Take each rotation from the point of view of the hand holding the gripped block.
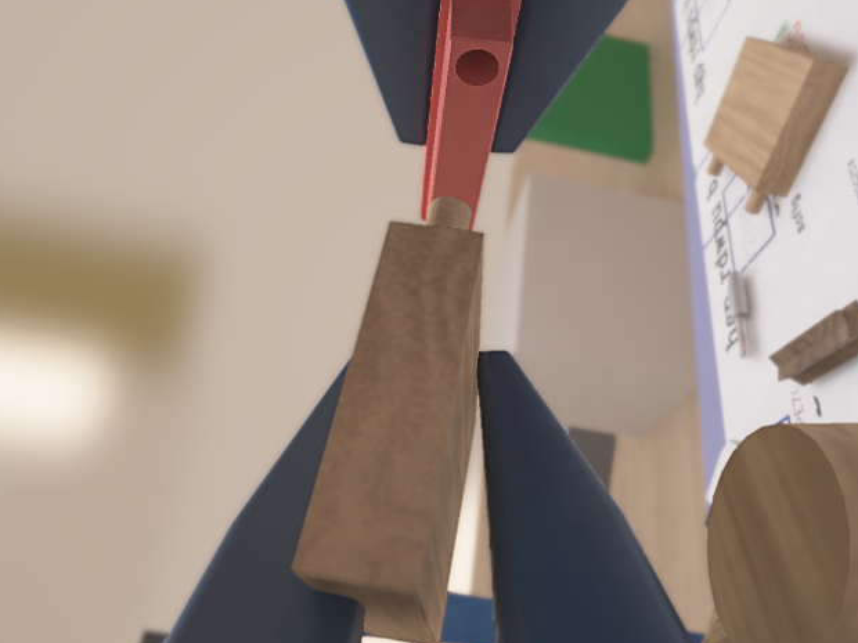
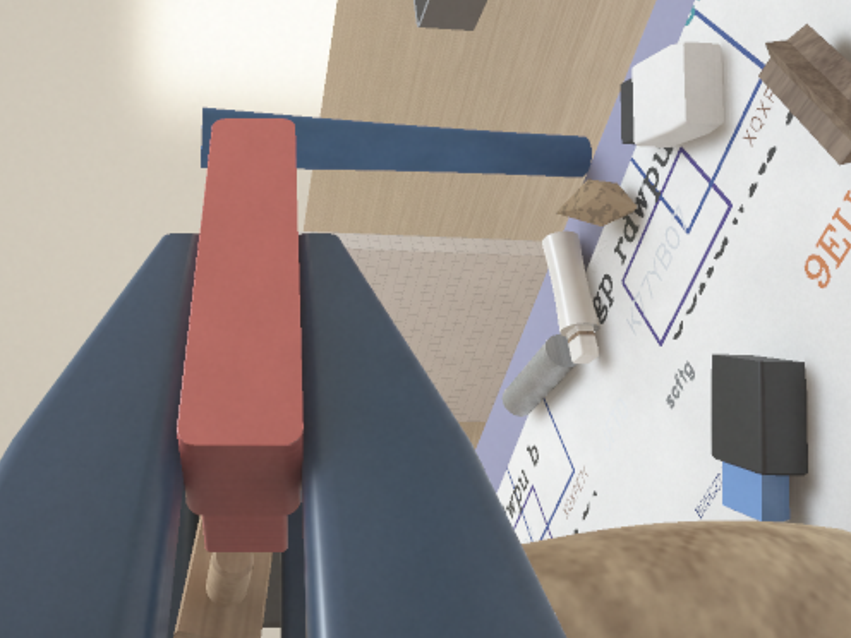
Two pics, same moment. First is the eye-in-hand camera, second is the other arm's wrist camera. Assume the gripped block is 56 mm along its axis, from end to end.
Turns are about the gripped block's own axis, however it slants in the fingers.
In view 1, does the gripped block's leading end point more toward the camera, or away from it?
away
